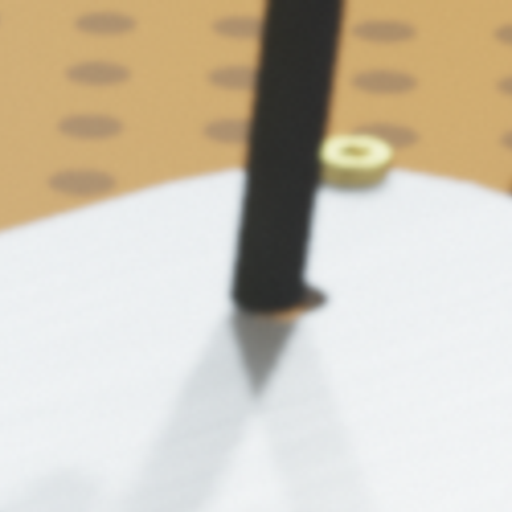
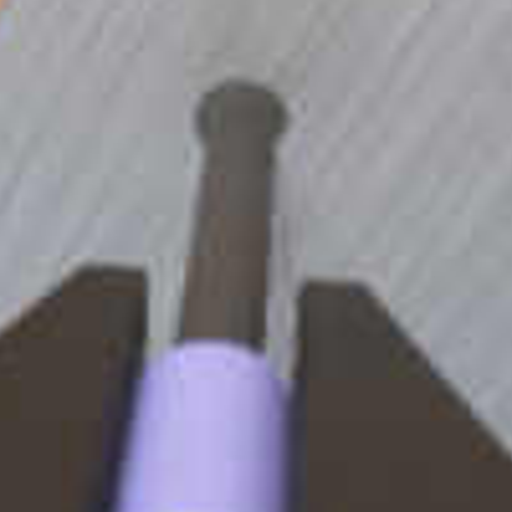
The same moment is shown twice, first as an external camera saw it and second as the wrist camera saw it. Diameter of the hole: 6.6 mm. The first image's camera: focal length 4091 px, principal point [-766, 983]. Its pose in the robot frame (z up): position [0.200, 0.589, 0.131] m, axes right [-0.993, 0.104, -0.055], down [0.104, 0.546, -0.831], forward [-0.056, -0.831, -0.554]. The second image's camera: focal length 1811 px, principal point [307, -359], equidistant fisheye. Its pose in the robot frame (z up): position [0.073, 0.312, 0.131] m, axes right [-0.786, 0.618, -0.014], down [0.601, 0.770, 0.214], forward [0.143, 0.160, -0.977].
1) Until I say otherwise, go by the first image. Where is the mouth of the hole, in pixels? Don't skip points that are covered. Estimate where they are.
[278, 297]
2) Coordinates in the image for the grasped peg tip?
[264, 305]
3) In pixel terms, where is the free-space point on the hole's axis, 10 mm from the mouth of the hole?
[292, 150]
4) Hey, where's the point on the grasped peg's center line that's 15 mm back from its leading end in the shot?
[295, 74]
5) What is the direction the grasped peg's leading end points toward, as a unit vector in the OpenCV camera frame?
[-0.01, 0.88, 0.48]
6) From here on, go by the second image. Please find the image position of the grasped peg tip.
[240, 154]
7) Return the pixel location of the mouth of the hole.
[241, 122]
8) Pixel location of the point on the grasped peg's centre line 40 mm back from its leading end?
[207, 456]
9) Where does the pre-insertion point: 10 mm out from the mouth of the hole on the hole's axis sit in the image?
[233, 192]
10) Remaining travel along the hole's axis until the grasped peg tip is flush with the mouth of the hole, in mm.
0.4 mm
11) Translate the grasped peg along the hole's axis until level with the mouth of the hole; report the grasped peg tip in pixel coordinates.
[240, 151]
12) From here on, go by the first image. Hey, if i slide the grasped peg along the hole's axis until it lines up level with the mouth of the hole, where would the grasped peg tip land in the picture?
[264, 311]
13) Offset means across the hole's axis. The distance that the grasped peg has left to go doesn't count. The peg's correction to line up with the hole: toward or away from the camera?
Away
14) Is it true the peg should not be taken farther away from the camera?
No
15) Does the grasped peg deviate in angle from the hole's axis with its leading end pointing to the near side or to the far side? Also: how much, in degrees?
near side, 5.5°
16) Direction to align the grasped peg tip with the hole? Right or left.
right
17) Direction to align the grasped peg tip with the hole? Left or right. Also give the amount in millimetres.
right, 0.8 mm
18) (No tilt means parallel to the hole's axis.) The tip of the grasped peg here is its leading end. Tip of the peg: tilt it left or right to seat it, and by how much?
Right by 2.3°
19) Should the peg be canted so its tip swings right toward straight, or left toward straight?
Right
